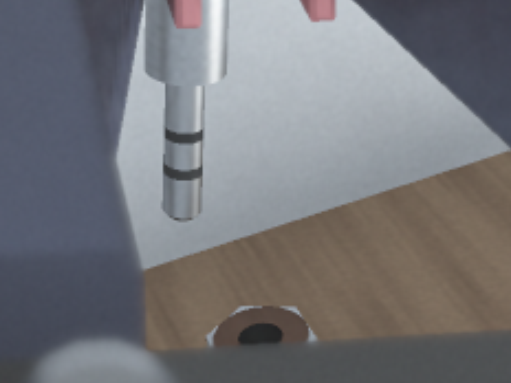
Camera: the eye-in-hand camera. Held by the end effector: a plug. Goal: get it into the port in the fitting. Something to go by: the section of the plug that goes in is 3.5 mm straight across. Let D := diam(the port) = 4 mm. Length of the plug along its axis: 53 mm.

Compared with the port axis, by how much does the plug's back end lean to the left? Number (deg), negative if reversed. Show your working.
Tip at (181, 214)
10 mm back along its center line: (184, 111)
If it were straight, that would be at (161, 117)
The difference has a component of 23.5 px to the right
At about 11.32 px/mm, that's 23.5 / 11.32 = 2.1 mm
Its back end leans asin(2.1 / 10) = 12° that way, so its tip points to the left
So: -12
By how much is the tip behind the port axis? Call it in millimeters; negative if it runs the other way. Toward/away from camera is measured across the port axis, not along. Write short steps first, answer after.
Tip at (181, 214), port at (260, 337)
Gap along the axis ≈ 9.7 mm
Pushed straight in, it lands at (200, 305)
Its miss has a component of 42.5 px away from the viewer
Scale that way ≈ 6.98 px/mm
Offset = 42.5 / 6.98 = 6.1 mm
So: +6.1
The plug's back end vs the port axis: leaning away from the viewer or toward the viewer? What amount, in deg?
Away, 5°
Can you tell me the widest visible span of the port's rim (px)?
45 px
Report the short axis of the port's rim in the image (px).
28 px
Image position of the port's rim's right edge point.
(282, 333)
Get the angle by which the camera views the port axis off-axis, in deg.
53°
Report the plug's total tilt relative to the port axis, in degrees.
13°
